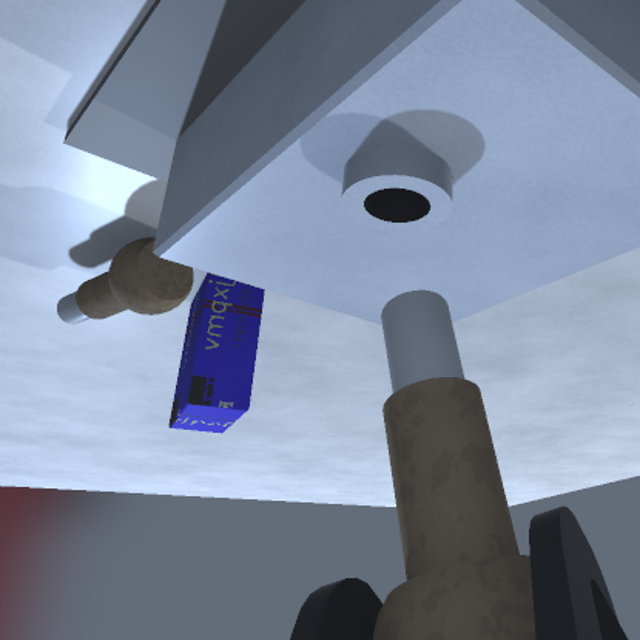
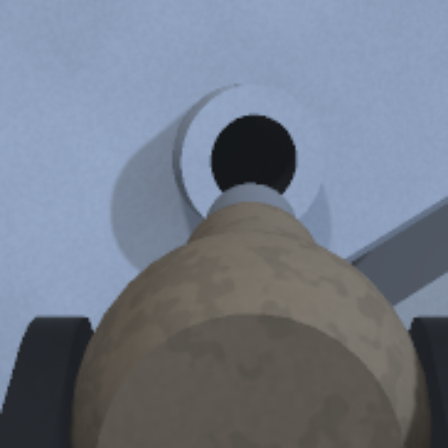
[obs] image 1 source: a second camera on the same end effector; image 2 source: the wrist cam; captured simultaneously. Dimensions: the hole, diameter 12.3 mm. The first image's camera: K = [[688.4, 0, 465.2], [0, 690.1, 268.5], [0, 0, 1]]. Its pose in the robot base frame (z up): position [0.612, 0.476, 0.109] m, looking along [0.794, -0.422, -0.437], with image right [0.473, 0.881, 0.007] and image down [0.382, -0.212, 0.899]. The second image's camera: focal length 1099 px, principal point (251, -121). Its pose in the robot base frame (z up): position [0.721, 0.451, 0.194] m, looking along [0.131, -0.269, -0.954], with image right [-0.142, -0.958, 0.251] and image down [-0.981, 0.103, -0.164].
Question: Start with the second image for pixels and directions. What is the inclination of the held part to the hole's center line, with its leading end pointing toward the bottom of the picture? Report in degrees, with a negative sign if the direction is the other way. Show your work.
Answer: Leading end at (251, 230)
50 mm back along its center line: (250, 423)
If it were straight, that would be at (426, 328)
The difference has a component of 90.4 px toward the bottom of the picture
At about 15.06 px/mm, that's 90.4 / 15.06 = 6.0 mm
Its tail end leans asin(6.0 / 50) = 7° that way, so its leading end points toward the top of the picture
Answer: -7
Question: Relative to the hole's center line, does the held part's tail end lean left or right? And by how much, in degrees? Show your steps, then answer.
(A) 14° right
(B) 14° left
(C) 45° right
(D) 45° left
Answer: Leading end at (251, 230)
50 mm back along its center line: (250, 423)
If it were straight, that would be at (426, 328)
The difference has a component of 167.8 px left
At about 13.48 px/mm, that's 167.8 / 13.48 = 12.4 mm
Its tail end leans asin(12.4 / 50) = 14° that way, so its leading end points right
Answer: B
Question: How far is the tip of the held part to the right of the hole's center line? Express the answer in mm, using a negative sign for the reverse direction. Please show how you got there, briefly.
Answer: Leading end at (251, 230), hole at (254, 160)
Gap along the axis ≈ 23.9 mm
Pushed straight in, it lands at (206, 205)
Its miss has a component of 47.2 px left
Scale that way ≈ 7.11 px/mm
Offset = 47.2 / 7.11 = 6.6 mm
Answer: -6.6
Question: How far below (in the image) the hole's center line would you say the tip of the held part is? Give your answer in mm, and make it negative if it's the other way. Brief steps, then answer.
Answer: Leading end at (251, 230), hole at (254, 160)
Gap along the axis ≈ 23.9 mm
Pushed straight in, it lands at (206, 205)
Its miss has a component of 44.1 px toward the bottom of the picture
Scale that way ≈ 7.54 px/mm
Offset = 44.1 / 7.54 = 5.8 mm
Answer: 5.8
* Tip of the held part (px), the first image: (414, 309)
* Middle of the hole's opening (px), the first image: (397, 206)
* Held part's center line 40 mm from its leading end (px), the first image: (464, 570)
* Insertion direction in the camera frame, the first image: [-0.01, -0.90, 0.44]
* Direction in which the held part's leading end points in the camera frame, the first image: [-0.20, -0.78, 0.60]
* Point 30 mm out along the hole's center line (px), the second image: (322, 181)
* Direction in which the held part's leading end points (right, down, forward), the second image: [0.00, 0.05, 1.00]
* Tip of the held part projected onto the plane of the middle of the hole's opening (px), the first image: (417, 182)
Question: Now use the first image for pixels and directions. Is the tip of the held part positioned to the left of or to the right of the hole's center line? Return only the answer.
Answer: Right
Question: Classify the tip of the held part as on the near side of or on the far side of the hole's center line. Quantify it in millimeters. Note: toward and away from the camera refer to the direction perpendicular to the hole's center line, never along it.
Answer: Near side, 8.1 mm
